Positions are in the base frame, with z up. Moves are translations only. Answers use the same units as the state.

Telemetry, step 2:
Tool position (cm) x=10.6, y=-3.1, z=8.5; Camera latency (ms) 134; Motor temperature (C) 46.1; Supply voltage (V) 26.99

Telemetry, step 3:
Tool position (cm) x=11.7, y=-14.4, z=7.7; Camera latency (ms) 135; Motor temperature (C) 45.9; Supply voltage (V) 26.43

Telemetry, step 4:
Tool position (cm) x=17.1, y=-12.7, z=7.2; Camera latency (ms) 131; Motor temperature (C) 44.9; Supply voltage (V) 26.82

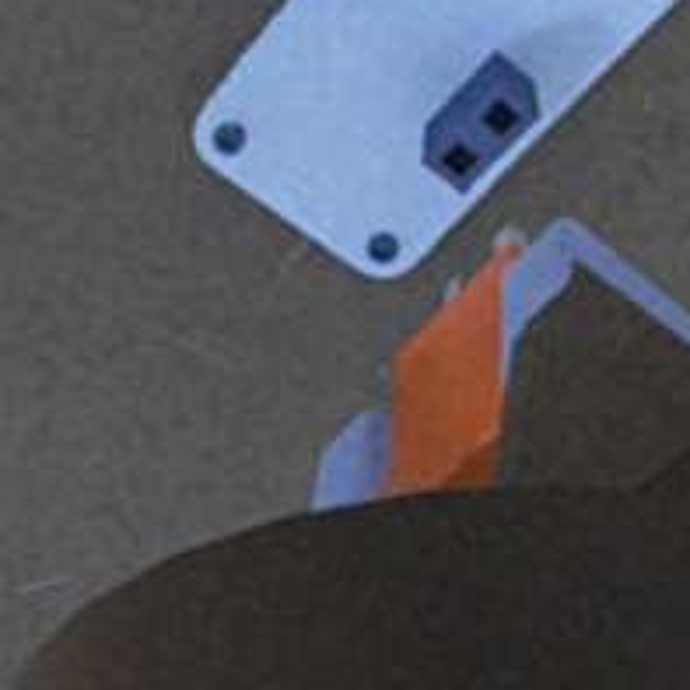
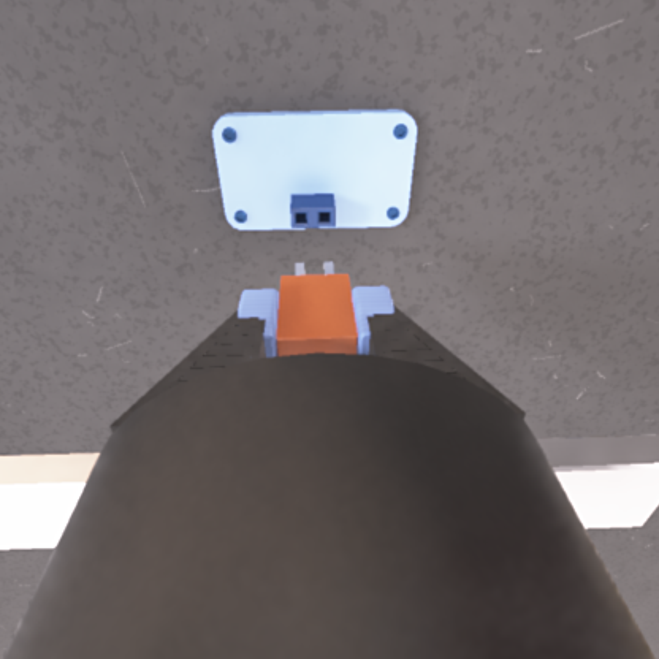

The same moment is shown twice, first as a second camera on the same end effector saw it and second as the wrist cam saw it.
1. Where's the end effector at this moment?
x=17.1, y=-12.7, z=7.2

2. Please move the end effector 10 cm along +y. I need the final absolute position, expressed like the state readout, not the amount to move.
x=17.1, y=-2.7, z=7.2

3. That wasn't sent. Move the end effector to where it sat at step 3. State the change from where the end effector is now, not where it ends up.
x=-5.4, y=-1.7, z=0.5

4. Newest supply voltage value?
26.82 V
